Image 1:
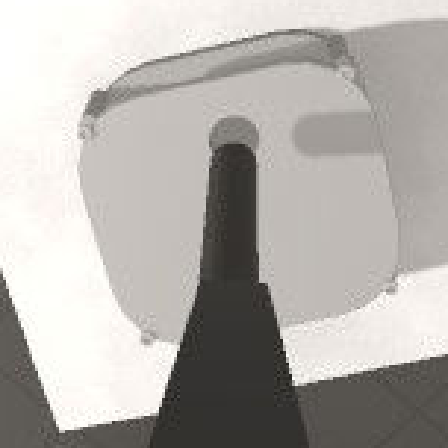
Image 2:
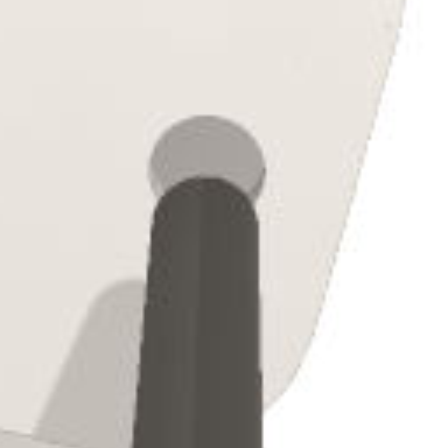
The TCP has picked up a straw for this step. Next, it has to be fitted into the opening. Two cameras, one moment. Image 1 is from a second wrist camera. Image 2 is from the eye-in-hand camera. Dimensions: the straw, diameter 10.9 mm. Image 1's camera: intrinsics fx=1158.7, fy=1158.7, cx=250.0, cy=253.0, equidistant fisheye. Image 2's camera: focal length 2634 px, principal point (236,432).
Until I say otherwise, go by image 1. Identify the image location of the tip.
(233,164)

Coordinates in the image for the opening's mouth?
(234,140)

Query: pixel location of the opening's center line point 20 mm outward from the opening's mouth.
(233,167)

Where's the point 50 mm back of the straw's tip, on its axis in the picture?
(230,251)

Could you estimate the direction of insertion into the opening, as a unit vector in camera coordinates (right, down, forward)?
[0.00, -0.41, 0.91]

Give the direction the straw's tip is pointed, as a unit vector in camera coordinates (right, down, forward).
[0.00, -0.41, 0.91]

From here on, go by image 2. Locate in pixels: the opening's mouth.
(206,171)

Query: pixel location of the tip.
(205,227)

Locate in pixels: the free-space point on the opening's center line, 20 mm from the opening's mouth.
(204,234)

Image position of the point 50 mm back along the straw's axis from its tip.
(198,424)

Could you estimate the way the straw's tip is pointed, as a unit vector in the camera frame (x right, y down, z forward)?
[0.00, -0.41, 0.91]

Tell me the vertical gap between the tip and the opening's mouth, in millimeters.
18 mm

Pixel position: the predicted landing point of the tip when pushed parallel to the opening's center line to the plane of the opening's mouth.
(206,171)

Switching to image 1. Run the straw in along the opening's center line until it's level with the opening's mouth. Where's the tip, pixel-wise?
(234,140)

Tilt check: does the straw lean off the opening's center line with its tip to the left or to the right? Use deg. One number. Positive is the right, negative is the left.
0
